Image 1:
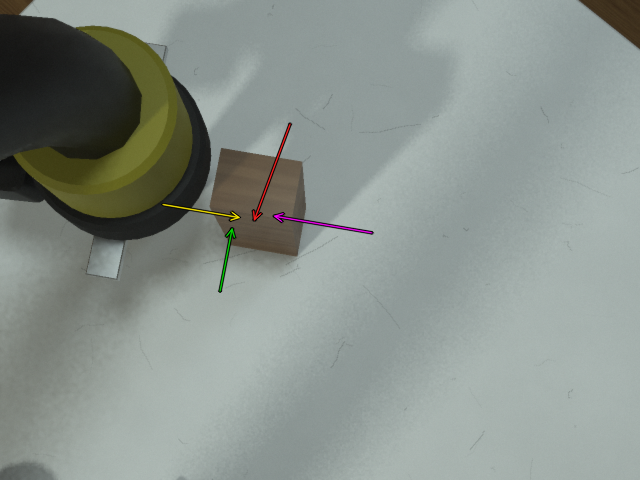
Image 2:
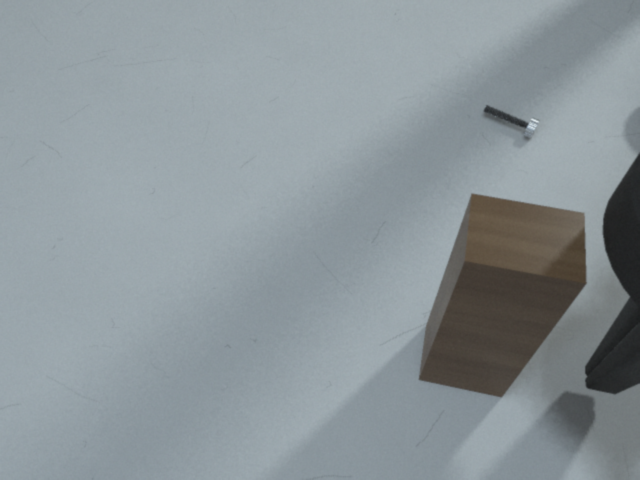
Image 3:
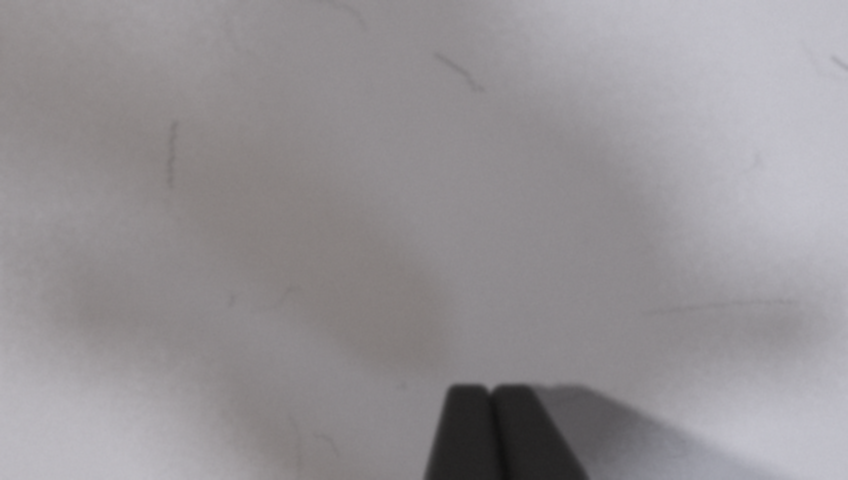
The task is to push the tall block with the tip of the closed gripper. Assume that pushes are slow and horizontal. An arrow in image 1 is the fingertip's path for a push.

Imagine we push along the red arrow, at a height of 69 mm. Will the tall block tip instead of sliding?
Yes
